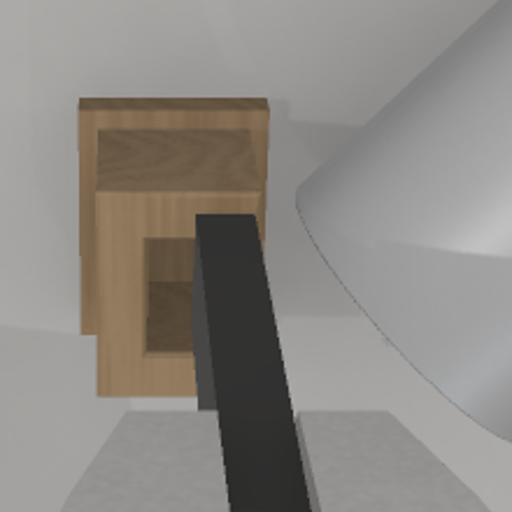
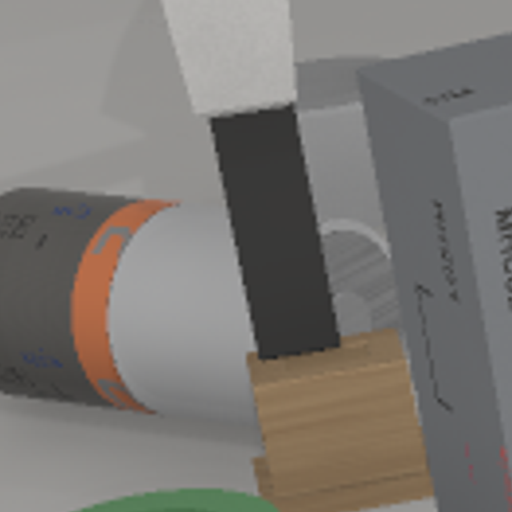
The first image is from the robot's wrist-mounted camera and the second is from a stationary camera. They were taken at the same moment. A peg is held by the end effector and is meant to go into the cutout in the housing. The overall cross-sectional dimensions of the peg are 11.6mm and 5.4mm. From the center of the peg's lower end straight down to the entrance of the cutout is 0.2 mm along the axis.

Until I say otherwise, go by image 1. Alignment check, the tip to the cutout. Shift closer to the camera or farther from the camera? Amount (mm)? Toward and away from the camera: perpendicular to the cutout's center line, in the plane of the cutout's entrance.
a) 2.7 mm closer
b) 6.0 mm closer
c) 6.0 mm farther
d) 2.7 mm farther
d
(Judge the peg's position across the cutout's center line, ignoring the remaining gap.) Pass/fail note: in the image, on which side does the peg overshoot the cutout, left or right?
Right
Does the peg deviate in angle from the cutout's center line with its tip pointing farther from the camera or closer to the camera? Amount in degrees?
0 degrees
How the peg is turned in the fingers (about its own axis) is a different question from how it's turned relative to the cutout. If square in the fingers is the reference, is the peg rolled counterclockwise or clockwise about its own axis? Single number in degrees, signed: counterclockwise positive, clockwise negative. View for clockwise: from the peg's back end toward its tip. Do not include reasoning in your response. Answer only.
-1
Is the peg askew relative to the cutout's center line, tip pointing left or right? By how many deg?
0 degrees
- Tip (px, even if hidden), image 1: x=222, y=269
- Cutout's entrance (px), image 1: x=177, y=299
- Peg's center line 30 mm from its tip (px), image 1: x=244, y=433
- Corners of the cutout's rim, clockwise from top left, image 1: x=147, y=241, x=208, y=241, x=206, y=354, x=146, y=354
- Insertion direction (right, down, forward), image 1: [0.00, -0.40, 0.92]
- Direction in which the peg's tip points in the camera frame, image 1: [0.00, -0.40, 0.92]
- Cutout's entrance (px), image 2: x=325, y=356
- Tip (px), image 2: x=299, y=349
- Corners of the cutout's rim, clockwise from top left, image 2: x=281, y=357, x=365, y=342, x=369, y=355, x=284, y=370
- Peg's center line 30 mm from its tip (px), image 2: x=260, y=154
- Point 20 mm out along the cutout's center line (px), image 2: x=300, y=226
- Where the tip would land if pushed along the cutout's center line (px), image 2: x=299, y=350
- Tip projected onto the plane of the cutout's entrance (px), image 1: x=222, y=268
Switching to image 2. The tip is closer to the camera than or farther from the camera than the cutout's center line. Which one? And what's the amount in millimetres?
Farther, 4.1 mm
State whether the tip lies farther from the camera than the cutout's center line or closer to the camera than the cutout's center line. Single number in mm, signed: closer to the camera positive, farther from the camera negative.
-4.1
